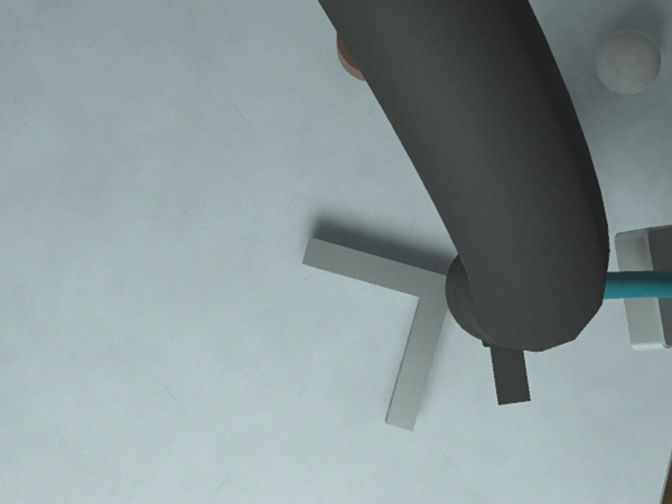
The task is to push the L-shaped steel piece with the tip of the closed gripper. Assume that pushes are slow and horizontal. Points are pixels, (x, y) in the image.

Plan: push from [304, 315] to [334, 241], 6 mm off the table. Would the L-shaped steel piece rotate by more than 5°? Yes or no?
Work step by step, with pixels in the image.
In the image, it goes mostly up.
The center of mass is at [395, 313].
The push's line passes left of the center of mass.
Pushing up, left of the center of mass, turns it clockwise.
Answer: Yes
